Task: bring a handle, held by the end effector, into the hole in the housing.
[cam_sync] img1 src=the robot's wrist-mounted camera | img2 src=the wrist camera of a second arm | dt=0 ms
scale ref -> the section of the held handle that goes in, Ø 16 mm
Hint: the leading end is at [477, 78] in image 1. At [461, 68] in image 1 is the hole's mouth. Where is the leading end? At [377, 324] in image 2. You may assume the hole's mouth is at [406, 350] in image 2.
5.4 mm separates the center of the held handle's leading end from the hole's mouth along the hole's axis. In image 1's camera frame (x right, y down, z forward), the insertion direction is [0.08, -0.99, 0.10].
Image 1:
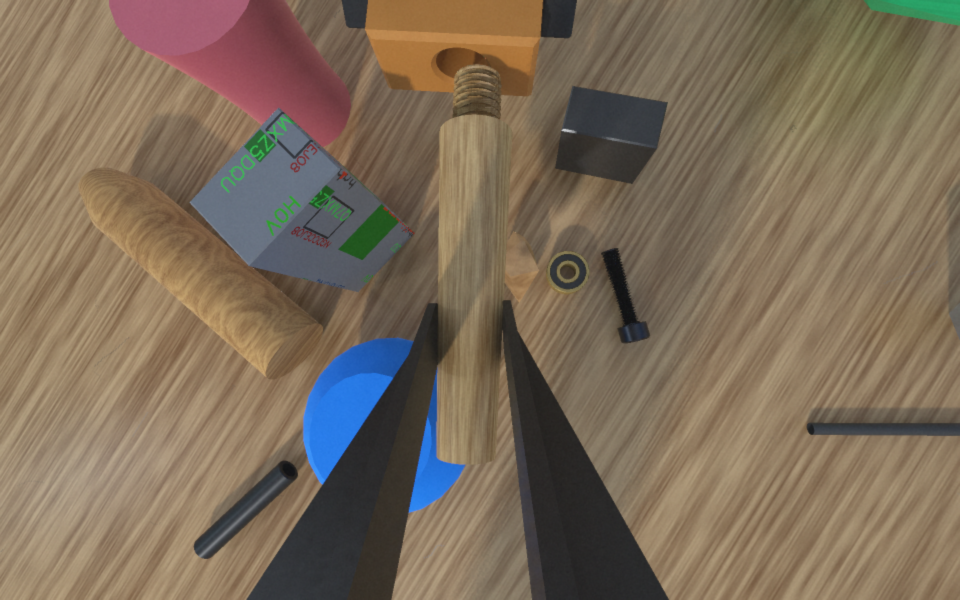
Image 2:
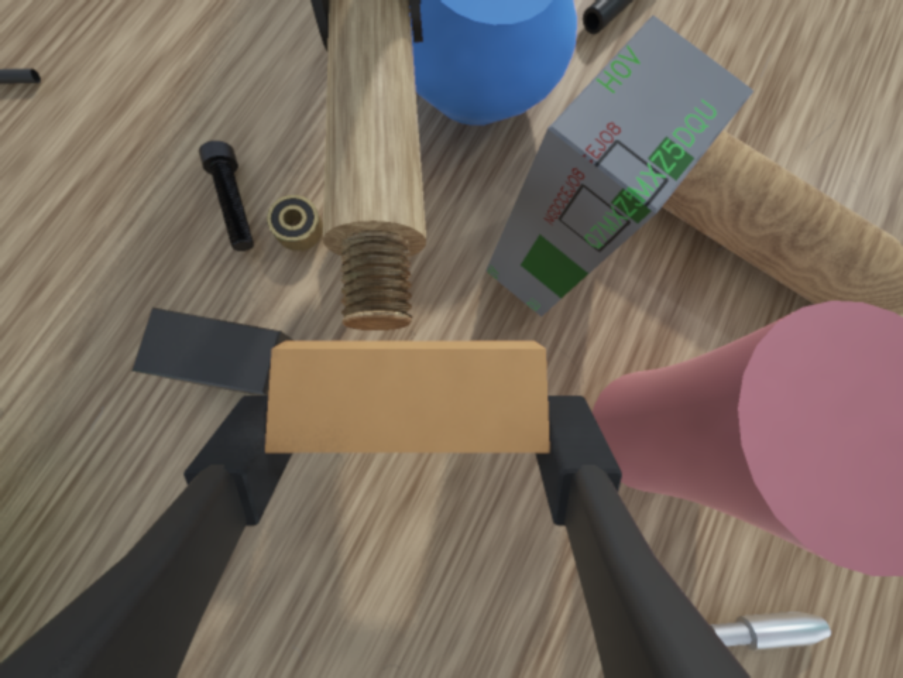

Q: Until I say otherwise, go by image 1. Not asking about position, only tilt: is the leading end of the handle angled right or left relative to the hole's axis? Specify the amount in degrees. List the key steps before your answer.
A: Leading end at [477, 78]
50 mm back along its center line: [473, 226]
If it were straight, that would be at [465, 226]
The difference has a component of 7.7 px right
At about 3.15 px/mm, that's 7.7 / 3.15 = 2.4 mm
Its rear end leans asin(2.4 / 50) = 3° that way, so its leading end points left
=> left, 3°

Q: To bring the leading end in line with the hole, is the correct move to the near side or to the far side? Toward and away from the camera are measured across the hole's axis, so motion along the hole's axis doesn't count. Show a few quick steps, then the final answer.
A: Image 1: leading end at [477, 78], hole at [461, 68]
Image 2: leading end at [377, 324], hole at [406, 350]
Let g be the gap along the axis, d the offset away from image 1's camera, and s the offset to the right in image 1
s ≈ 5.8 mm
In image 1 it looks 2.3 mm out along the axis: 0.83 g + 0.56 d - 0.01 s = 2.3
In image 2 it looks 5.7 mm out along the axis: 0.99 g - 0.15 d - 0.03 s = 5.7
Solving: g = 5.4 mm, d = -3.7 mm
=> far side

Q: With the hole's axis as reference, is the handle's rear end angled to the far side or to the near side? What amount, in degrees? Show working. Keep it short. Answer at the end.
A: If it were straight, the handle would be seen about 57° from end-on
It's seen about 57° from end-on
Its rear end leans 57 - 57 = 0°
=> 0°
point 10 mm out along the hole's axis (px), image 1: [458, 96]
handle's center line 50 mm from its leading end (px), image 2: [372, 122]
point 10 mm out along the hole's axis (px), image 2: [406, 308]
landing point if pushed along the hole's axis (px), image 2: [376, 348]
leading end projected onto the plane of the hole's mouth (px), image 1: [479, 63]
